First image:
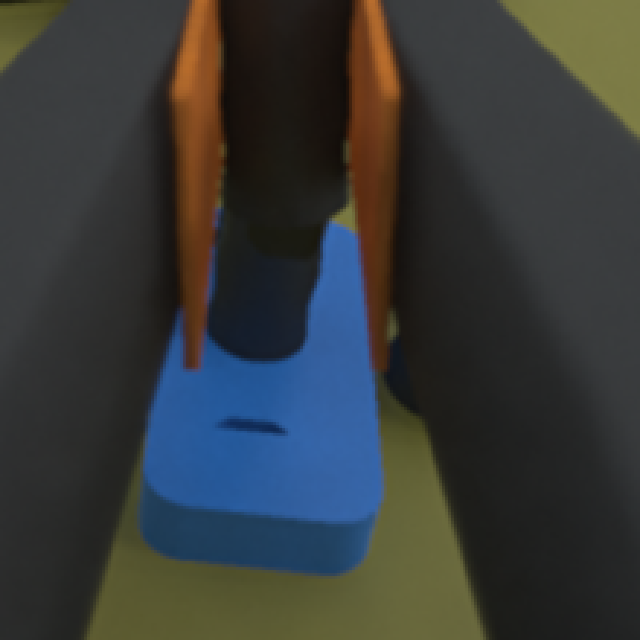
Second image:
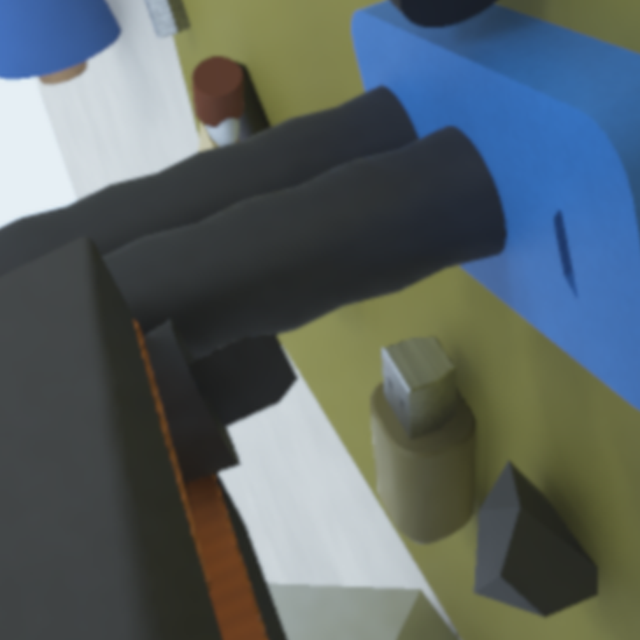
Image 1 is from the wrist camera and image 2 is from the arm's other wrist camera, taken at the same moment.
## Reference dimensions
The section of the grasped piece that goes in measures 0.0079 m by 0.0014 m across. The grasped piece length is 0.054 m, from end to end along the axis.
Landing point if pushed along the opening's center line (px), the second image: (564, 250)
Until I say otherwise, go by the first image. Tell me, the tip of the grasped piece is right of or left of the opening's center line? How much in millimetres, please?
Right, 0.2 mm
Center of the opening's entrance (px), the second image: (564, 251)
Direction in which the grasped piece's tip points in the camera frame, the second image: [0.89, -0.44, -0.12]
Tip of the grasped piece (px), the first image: (285, 256)
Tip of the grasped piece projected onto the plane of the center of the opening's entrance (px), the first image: (253, 426)
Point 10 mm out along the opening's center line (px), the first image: (264, 360)
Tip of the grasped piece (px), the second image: (286, 353)
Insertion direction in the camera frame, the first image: [-0.15, 0.86, 0.48]
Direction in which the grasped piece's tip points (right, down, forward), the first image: [0.00, 0.92, 0.40]
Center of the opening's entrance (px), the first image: (252, 425)
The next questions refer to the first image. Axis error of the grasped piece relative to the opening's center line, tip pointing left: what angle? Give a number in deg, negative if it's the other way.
-9
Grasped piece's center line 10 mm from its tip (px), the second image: (177, 404)
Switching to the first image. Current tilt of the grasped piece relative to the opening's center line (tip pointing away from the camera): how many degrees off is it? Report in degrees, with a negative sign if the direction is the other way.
-5
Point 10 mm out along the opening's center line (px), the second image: (452, 293)
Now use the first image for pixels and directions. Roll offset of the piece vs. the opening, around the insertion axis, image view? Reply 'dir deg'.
cw 9
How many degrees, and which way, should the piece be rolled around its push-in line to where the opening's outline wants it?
9° counterclockwise.
